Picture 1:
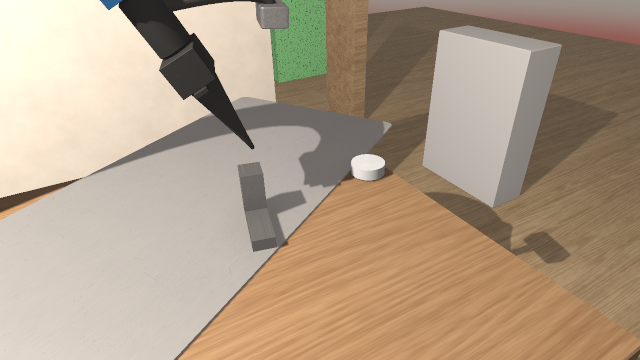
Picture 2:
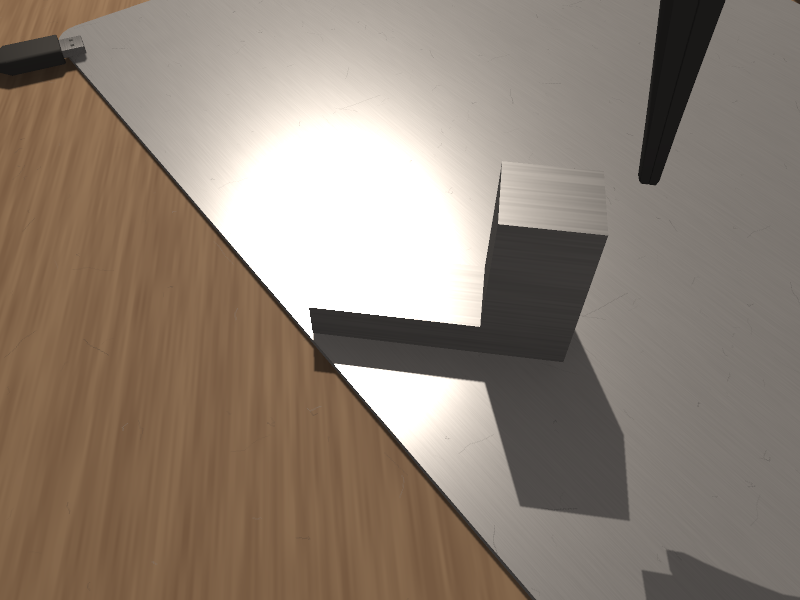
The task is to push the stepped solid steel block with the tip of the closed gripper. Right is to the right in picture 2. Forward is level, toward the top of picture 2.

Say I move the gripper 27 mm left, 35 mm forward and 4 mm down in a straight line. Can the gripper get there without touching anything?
Yes.
